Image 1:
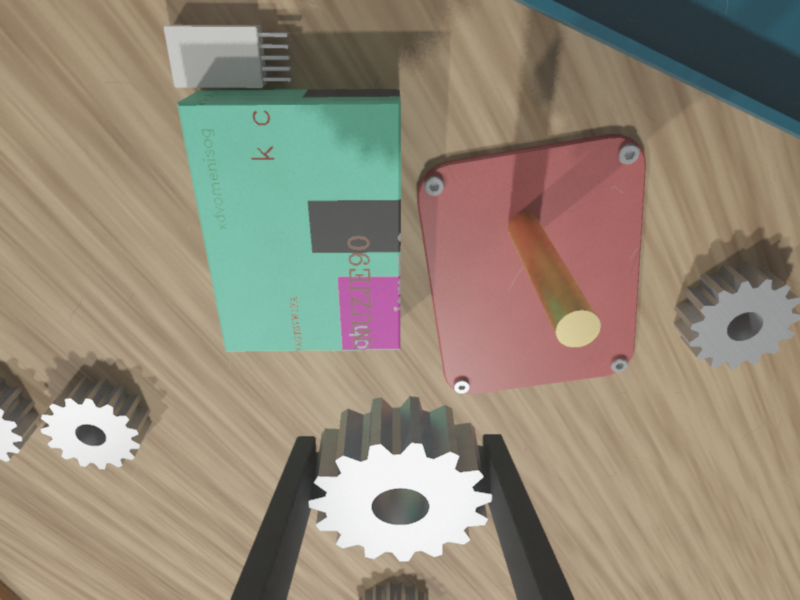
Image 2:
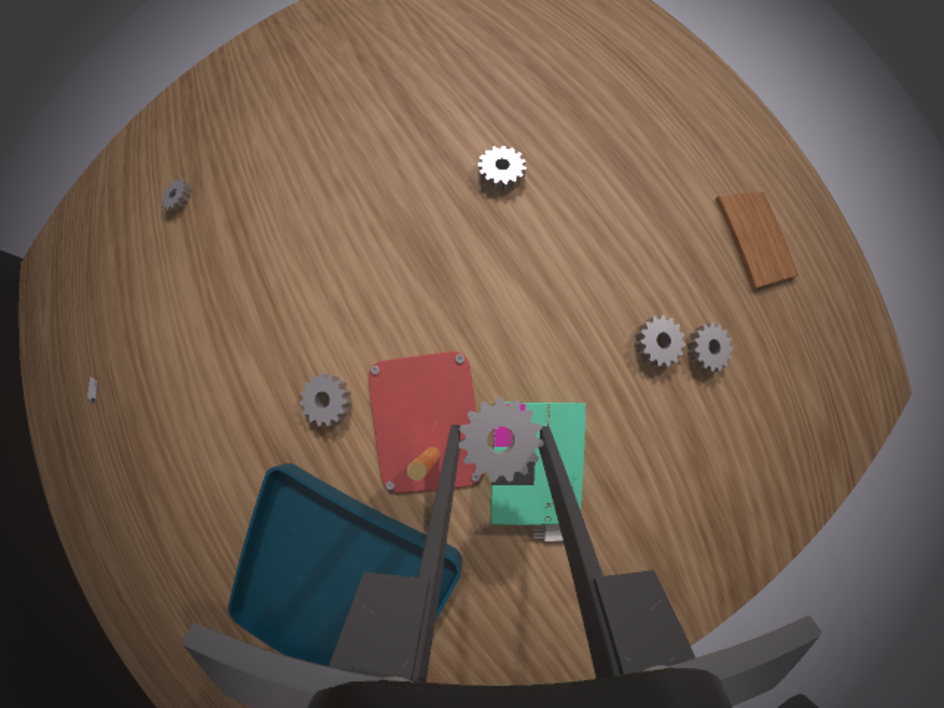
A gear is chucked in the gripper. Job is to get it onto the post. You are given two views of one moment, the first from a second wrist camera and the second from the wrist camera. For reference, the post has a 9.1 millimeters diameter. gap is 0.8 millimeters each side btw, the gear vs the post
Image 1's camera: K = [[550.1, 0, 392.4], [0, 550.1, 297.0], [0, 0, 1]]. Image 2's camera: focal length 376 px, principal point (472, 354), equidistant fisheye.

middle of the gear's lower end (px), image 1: (399, 457)
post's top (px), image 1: (578, 329)
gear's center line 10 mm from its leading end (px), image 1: (400, 500)
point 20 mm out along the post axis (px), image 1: (611, 391)
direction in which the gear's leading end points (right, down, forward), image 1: [0.00, -0.53, 0.85]
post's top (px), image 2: (416, 471)
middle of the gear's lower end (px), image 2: (499, 438)
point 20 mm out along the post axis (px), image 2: (407, 480)
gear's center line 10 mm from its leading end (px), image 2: (500, 440)
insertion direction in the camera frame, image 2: [0.04, 0.12, 0.99]
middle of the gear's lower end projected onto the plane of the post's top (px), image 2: (498, 434)
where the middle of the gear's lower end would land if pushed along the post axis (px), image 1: (398, 400)

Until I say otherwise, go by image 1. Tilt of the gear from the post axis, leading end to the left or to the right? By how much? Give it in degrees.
right, 1 degree

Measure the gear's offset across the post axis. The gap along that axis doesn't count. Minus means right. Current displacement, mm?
41.0 mm

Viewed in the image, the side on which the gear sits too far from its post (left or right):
Left

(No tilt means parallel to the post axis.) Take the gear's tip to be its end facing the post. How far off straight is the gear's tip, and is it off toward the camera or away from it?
2°, toward the camera

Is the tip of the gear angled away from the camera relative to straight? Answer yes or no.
no

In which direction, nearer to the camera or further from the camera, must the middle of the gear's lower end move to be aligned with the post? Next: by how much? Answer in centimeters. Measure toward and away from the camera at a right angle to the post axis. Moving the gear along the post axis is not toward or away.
nearer, 0.84 cm

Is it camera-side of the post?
No.
